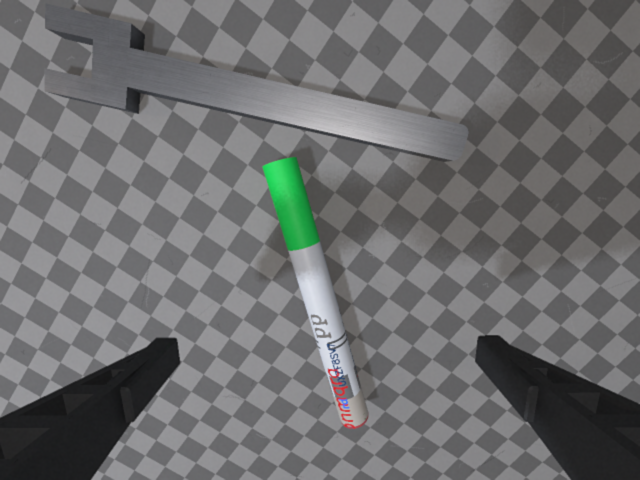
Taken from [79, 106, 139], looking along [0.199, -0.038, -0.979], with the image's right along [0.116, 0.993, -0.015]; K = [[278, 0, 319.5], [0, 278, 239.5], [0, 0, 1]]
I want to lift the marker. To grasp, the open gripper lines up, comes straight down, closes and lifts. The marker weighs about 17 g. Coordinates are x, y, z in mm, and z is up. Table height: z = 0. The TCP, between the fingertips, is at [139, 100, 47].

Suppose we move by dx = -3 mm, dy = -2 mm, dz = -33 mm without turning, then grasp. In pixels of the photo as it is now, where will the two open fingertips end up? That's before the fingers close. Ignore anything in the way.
[209, 305] and [435, 303]

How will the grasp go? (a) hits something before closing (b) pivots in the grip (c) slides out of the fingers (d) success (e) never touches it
c
